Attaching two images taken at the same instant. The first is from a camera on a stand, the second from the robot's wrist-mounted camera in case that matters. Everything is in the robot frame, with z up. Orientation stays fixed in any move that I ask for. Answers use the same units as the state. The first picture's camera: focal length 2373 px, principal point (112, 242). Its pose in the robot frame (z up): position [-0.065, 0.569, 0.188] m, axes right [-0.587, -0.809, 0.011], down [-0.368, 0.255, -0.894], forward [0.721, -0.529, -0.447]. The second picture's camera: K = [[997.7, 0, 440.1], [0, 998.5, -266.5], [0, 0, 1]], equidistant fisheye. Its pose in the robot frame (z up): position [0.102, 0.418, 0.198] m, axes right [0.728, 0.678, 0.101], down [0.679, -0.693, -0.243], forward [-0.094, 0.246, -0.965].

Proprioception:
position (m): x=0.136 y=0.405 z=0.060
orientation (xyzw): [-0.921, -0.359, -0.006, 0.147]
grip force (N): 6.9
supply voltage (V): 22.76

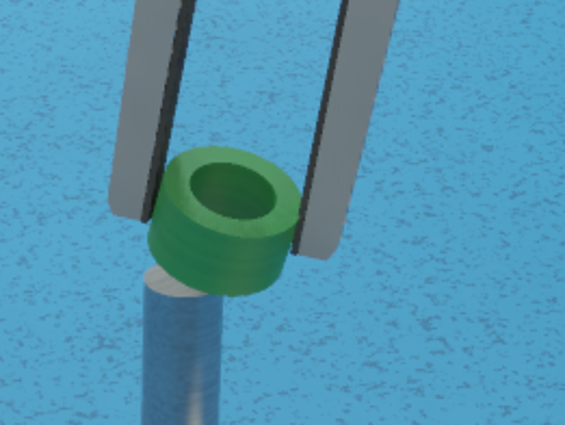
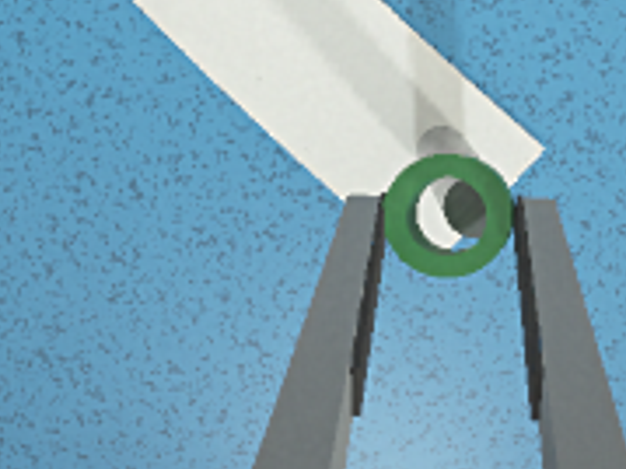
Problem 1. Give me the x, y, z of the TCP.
x=0.136 y=0.405 z=0.060

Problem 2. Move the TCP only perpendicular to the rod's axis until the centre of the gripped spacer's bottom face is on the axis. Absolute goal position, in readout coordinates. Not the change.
x=0.139 y=0.408 z=0.060
